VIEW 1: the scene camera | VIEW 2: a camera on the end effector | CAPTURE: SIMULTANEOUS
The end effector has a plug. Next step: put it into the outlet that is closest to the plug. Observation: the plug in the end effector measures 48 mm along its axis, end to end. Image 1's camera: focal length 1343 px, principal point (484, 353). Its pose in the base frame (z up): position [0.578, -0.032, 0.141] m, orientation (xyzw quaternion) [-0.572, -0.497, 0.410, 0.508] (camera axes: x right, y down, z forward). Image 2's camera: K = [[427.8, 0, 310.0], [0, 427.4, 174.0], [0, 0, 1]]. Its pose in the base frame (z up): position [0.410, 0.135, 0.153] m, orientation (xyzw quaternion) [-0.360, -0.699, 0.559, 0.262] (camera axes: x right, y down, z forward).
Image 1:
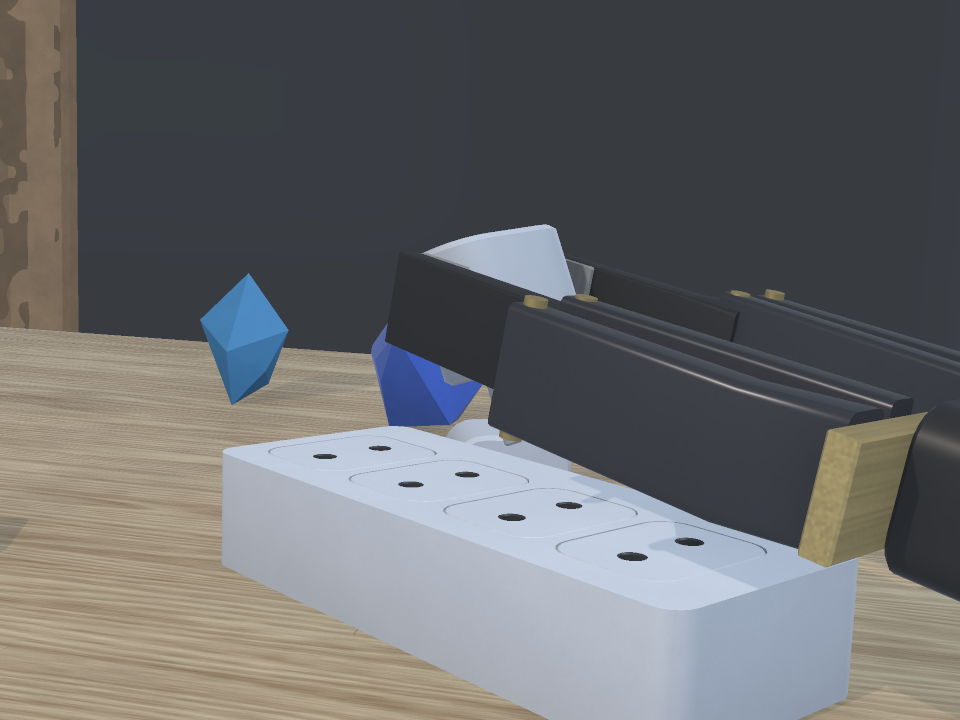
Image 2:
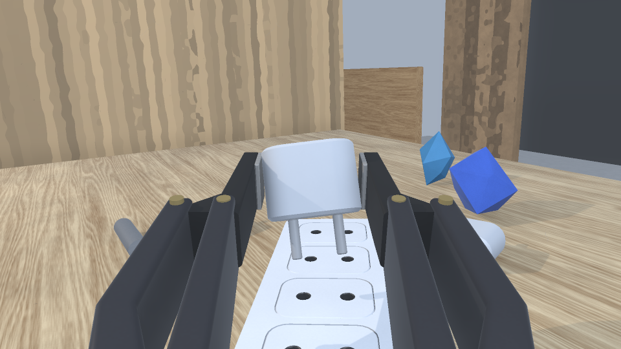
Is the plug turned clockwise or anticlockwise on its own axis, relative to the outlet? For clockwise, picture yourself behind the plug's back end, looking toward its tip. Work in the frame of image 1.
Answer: Anticlockwise
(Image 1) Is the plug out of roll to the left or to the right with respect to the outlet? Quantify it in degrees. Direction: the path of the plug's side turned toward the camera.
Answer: Right, 5°
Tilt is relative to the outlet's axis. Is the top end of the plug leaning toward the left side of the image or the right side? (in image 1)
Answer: Left side
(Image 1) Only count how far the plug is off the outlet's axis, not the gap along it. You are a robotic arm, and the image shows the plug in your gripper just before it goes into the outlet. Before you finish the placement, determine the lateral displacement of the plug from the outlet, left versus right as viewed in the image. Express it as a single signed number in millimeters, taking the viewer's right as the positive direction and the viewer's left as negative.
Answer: -0.8 mm
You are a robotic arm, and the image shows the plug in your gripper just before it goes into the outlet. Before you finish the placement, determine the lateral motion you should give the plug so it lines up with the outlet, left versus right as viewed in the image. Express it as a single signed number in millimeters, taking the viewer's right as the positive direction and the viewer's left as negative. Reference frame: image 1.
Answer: +0.8 mm
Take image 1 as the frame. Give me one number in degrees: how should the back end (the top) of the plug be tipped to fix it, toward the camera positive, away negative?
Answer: +10°
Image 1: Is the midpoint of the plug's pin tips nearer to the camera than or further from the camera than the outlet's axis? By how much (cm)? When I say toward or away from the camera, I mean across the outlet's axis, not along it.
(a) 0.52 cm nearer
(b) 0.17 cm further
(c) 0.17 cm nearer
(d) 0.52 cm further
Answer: c
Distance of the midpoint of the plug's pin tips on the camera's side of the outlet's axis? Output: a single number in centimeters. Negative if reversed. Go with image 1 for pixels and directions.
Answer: +0.17
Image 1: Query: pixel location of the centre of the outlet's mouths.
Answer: (541, 511)
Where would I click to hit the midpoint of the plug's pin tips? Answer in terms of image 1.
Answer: (540, 435)
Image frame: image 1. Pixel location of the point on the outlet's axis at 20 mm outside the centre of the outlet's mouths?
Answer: (544, 428)
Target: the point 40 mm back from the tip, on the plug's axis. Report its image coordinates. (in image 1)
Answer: (491, 272)
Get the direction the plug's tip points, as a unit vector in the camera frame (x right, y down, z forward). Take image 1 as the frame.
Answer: [0.29, 0.96, -0.05]
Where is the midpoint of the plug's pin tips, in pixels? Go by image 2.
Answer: (319, 256)
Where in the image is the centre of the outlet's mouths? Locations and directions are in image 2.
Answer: (325, 296)
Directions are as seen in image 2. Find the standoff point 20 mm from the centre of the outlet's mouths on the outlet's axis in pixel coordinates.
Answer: (324, 253)
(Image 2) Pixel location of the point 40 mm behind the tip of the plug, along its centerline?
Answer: (308, 163)
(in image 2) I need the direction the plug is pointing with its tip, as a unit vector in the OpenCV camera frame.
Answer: [0.12, 0.98, -0.13]
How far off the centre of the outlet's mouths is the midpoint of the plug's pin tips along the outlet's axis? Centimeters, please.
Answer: 1.88 cm
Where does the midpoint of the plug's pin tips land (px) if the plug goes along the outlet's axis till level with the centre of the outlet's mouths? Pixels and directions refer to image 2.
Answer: (321, 297)
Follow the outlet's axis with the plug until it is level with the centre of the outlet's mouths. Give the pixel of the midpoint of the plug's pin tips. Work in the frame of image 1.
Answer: (537, 513)
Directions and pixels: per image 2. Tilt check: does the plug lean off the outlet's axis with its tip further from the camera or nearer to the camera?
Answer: Nearer
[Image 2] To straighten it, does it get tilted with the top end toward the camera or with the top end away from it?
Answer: Top toward
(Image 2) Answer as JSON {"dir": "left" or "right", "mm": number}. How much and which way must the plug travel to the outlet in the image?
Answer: {"dir": "right", "mm": 1.8}
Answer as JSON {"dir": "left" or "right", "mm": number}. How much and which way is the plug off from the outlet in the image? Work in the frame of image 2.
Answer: {"dir": "left", "mm": 1.8}
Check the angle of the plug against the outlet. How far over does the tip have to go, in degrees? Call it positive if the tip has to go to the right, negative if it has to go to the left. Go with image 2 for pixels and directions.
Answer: -5°
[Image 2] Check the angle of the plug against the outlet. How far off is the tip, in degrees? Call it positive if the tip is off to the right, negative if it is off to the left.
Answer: +5°
